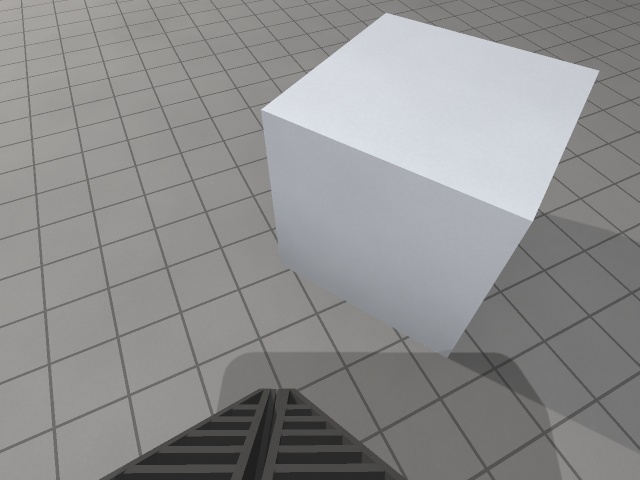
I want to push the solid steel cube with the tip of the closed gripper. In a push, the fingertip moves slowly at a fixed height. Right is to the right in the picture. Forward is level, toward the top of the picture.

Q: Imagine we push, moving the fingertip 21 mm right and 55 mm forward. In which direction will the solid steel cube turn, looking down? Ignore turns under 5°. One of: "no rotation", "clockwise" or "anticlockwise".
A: clockwise
